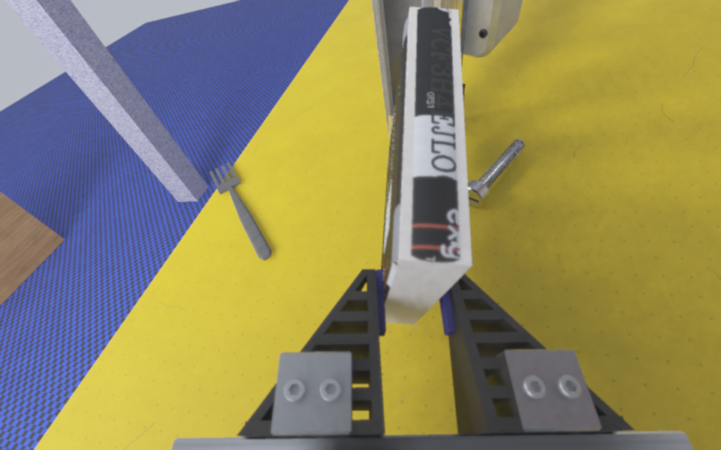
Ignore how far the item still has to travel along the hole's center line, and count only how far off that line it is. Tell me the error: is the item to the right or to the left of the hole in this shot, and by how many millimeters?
To the right, 2.2 millimeters
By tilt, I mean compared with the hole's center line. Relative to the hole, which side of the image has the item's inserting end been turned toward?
Right
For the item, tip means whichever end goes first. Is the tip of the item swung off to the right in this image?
Yes.
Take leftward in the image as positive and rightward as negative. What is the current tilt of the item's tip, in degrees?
-5°
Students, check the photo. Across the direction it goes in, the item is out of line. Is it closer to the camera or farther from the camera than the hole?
Closer
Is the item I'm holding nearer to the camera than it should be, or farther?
It's nearer than it should be.
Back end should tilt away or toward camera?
toward
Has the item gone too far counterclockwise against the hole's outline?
No
